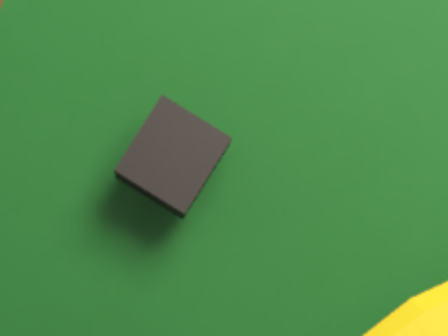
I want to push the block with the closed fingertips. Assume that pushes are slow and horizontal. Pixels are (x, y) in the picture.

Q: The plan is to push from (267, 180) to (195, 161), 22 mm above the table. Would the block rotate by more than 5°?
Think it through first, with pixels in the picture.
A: In the picture, it goes mostly left.
The center of mass is at (172, 158).
The push's line passes through the center of mass.
Pushing left, through the center of mass, slides it with almost no turn.
Answer: No
